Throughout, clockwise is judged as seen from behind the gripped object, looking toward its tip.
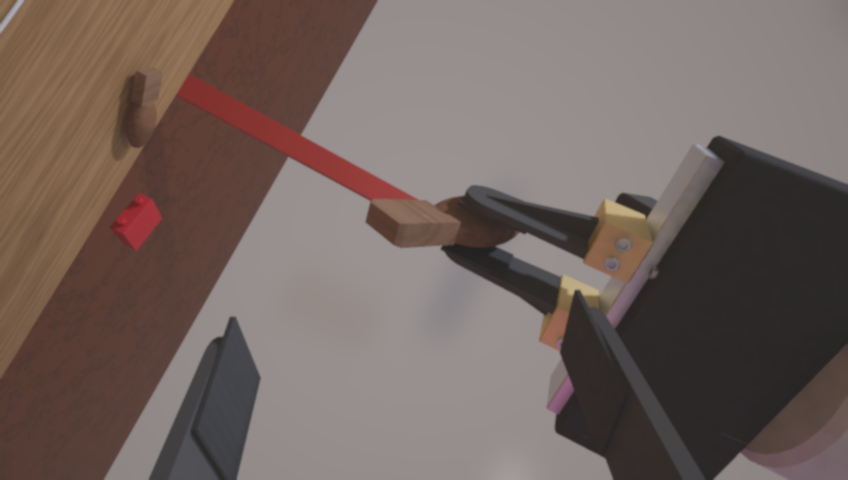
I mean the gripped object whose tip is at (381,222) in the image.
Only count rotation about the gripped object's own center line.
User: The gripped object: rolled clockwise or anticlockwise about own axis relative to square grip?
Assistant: Clockwise
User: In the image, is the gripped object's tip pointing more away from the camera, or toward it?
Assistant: Toward
